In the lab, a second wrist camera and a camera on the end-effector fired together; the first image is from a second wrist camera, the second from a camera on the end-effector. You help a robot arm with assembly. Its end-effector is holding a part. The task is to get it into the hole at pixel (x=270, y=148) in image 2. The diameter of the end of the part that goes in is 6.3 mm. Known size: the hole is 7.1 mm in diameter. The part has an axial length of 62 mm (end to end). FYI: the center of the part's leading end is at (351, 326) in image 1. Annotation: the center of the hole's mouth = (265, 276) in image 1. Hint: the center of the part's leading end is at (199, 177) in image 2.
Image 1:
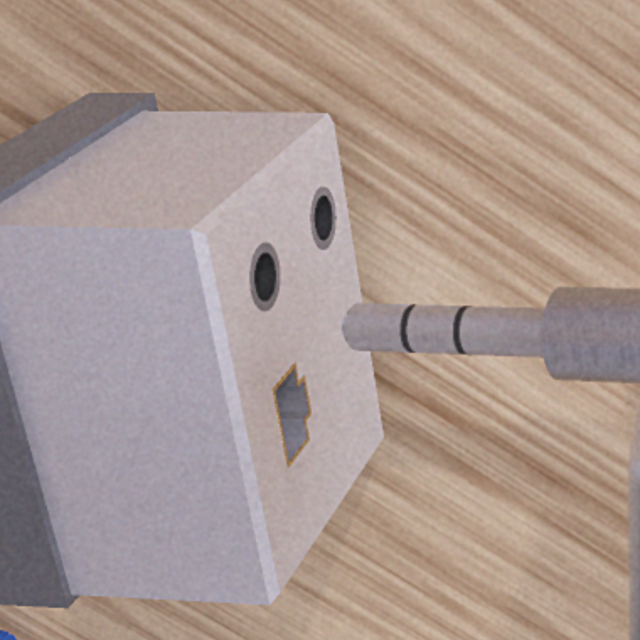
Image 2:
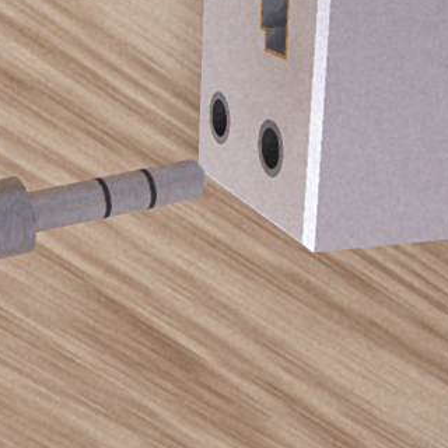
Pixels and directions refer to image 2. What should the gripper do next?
Swing the part's back end 6° toward the top of the picture and 6° to the far side, pivoting on its tip. Move the part 3.7 mm toward the top of the picture and 13.3 mm to the far side. Then guide it straight in.
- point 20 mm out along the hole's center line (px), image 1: (400, 280)
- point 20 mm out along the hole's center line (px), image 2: (155, 158)
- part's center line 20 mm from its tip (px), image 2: (81, 202)
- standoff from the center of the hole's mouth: 17.8 mm
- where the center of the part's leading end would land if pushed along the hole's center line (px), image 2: (308, 167)
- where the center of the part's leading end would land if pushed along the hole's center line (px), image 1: (223, 323)

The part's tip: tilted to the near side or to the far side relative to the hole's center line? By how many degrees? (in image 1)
9° to the far side
